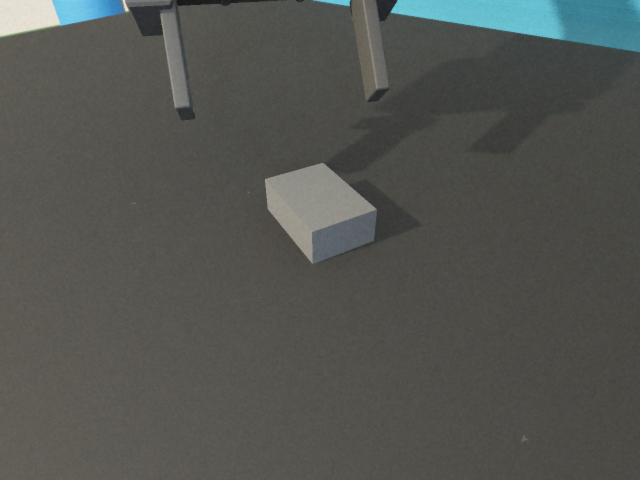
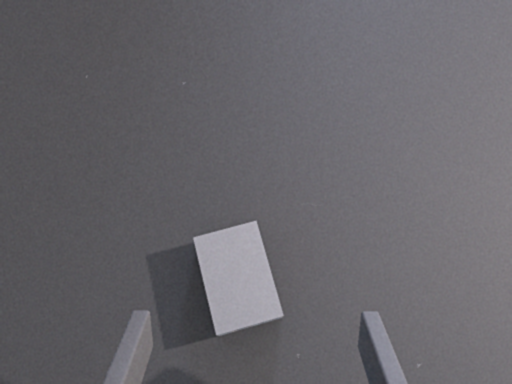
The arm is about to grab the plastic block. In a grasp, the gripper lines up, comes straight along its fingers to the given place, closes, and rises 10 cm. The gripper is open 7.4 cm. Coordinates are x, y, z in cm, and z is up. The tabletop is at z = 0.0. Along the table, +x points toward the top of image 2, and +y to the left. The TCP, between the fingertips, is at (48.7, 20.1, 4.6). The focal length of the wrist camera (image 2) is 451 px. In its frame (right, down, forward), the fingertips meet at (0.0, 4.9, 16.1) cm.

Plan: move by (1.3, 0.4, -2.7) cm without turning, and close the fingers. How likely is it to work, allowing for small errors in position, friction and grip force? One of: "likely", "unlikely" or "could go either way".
could go either way

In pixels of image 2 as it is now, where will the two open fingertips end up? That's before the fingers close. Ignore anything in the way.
(157, 298) and (332, 299)

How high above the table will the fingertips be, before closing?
1.9 cm
